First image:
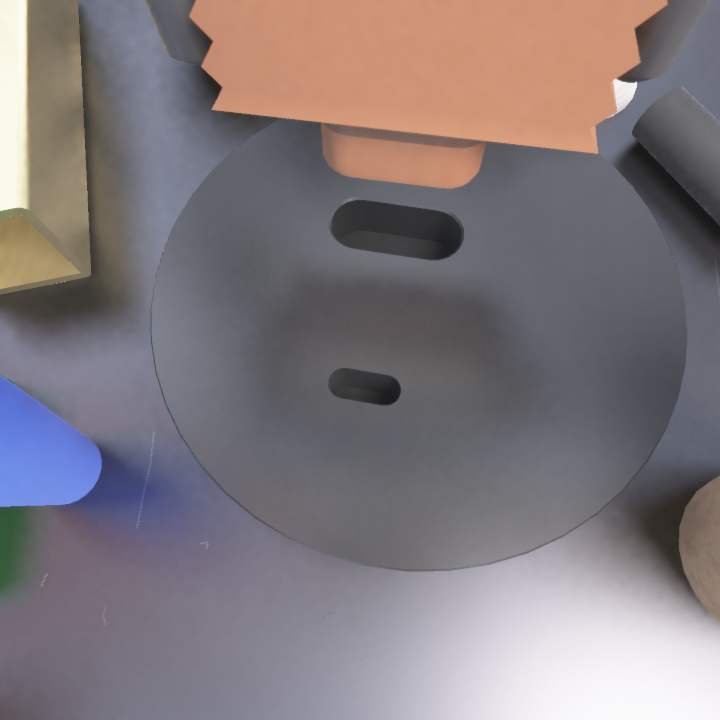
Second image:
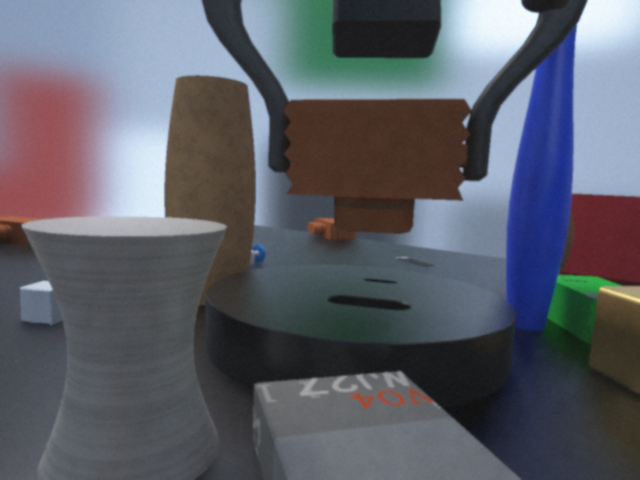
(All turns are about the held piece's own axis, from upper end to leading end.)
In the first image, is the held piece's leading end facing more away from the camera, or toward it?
Away
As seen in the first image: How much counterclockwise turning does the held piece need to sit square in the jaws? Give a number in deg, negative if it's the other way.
4
